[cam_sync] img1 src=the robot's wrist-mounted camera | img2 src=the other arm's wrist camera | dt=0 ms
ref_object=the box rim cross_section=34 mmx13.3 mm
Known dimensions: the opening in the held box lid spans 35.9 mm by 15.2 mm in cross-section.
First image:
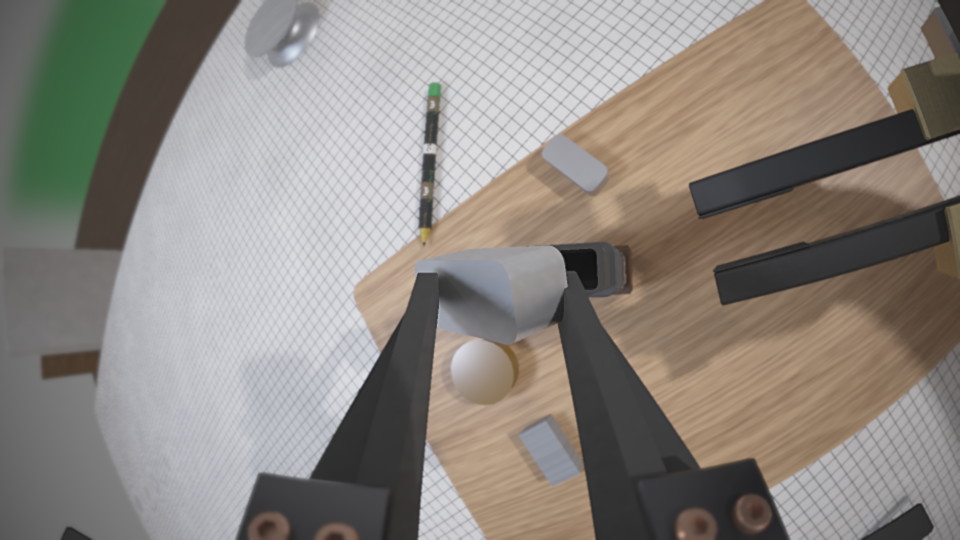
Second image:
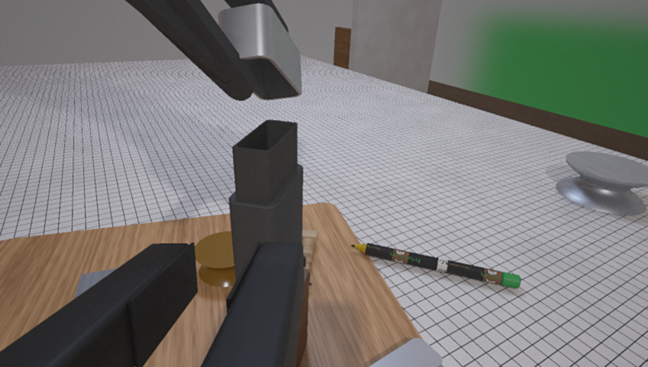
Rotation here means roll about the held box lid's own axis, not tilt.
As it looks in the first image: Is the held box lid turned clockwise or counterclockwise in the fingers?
counterclockwise
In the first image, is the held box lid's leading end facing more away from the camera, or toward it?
away
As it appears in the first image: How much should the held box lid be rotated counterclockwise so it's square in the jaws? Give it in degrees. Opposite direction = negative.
-15
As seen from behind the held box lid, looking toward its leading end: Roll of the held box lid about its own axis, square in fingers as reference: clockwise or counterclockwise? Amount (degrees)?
counterclockwise, 15 degrees
